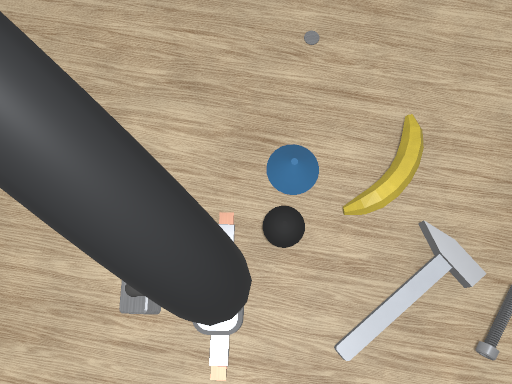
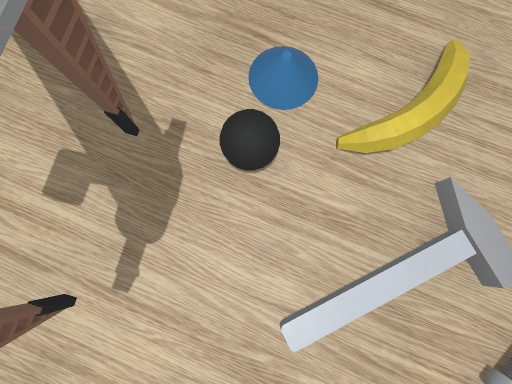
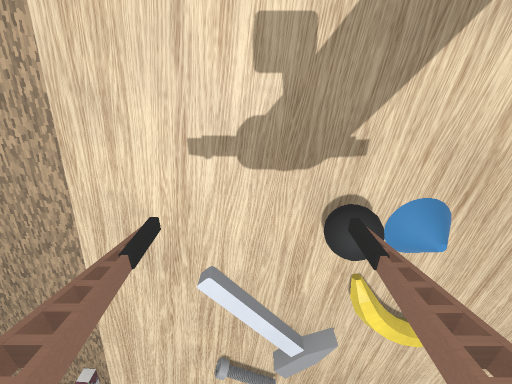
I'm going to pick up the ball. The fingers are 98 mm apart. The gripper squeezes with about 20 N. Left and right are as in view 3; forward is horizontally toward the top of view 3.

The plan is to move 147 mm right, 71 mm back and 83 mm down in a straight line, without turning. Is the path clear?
No
